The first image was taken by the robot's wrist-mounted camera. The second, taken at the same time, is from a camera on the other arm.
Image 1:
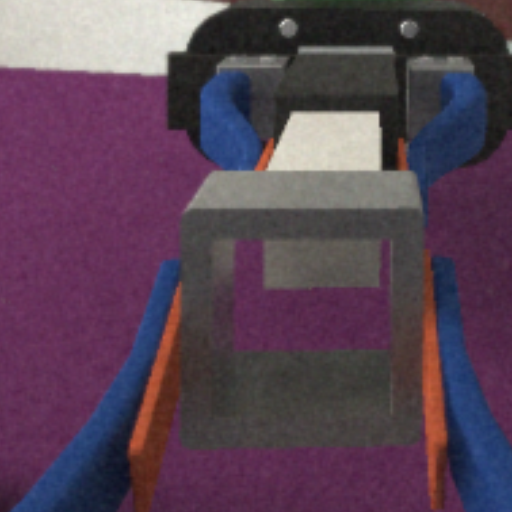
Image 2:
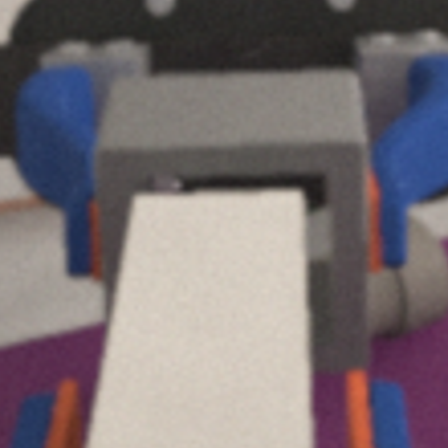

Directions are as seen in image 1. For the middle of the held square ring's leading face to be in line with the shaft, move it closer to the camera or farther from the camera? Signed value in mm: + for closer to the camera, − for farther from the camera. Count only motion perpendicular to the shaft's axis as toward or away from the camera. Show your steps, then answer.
Image 1: leading end at (312, 273), shaft at (322, 230)
Image 2: leading end at (235, 263), shaft at (222, 266)
Let g be the gap along the axis, d the offset away from image 1's camera, and s the offset to the right in image 1
s ≈ -0.4 mm
In image 1 it looks 5.8 mm out along the axis: 0.31 g + 0.95 d = 5.8
In image 2 it looks 0.3 mm out along the axis: 0.53 g - 0.82 d - 0.22 s = 0.3
Solving: g = 6.5 mm, d = 4.0 mm
=> 4.0

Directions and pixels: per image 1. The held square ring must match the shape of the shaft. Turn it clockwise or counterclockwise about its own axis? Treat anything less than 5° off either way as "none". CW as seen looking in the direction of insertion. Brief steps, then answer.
Across its leading end, its midline runs from (206, 274) to (416, 273)
Matched to the shaft, that would run from (206, 274) to (416, 273)
So it's rolled about 0°
=> none
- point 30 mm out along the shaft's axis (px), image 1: (307, 318)
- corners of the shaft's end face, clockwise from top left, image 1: (264, 173), (381, 173), (379, 287), (263, 288)
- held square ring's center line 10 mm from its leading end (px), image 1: (306, 303)
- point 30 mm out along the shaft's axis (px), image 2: (230, 132)
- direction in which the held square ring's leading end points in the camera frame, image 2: [0.03, 0.31, -0.95]
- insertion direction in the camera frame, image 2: [0.03, 0.31, -0.95]
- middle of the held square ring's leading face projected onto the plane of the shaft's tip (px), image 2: (233, 298)
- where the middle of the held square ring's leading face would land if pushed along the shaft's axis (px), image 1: (315, 256)

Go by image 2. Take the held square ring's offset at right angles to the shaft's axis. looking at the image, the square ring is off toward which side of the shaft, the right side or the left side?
the right side

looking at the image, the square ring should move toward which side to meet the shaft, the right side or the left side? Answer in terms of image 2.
the left side
